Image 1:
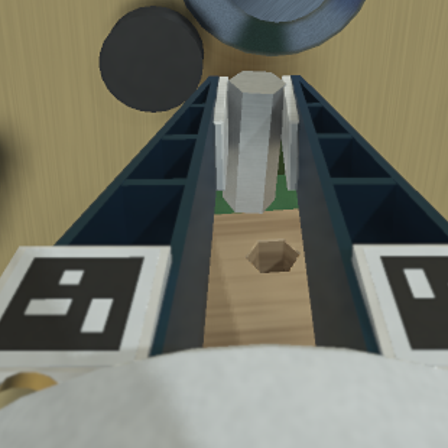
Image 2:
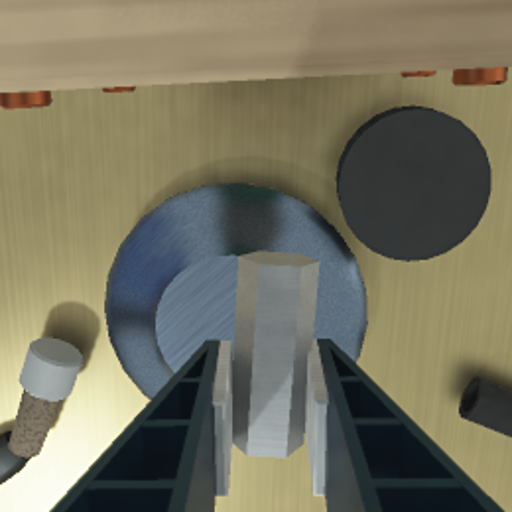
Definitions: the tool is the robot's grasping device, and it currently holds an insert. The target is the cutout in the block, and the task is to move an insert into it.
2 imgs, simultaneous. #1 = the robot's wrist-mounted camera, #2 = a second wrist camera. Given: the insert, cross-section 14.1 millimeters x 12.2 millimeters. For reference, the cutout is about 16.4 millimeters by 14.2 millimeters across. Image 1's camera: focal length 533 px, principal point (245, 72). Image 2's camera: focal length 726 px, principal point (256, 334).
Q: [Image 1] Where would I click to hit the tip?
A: (248, 198)
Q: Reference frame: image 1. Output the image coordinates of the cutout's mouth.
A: (272, 255)
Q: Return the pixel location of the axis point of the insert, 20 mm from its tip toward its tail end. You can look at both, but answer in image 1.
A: (253, 134)
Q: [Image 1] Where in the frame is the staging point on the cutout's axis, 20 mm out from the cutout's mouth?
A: (270, 201)
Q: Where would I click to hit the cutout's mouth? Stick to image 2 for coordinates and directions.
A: (235, 76)
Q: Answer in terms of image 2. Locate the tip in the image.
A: (279, 258)
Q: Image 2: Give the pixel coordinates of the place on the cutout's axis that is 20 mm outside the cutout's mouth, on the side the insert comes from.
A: (242, 190)
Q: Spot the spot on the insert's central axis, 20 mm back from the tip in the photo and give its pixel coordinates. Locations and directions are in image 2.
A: (271, 367)
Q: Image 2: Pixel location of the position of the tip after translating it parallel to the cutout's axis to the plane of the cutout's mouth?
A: (271, 75)
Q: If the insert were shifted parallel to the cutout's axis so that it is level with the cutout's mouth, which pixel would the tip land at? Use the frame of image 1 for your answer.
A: (253, 285)
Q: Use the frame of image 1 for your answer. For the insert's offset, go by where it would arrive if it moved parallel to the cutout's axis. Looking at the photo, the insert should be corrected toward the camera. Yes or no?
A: No
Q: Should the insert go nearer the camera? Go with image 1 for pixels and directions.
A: No
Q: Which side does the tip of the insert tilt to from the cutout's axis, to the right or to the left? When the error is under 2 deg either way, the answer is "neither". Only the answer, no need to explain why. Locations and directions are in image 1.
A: Left
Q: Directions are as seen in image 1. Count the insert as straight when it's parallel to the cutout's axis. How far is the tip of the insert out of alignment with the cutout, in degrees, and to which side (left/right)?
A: 6 degrees, left
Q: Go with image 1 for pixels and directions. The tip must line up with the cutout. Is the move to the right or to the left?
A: Right
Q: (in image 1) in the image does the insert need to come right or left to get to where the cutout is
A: right
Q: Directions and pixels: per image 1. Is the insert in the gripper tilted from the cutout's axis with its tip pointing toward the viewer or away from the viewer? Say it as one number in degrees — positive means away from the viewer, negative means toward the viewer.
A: 4
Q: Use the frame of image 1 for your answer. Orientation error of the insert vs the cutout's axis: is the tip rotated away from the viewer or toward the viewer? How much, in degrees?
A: 4 deg away
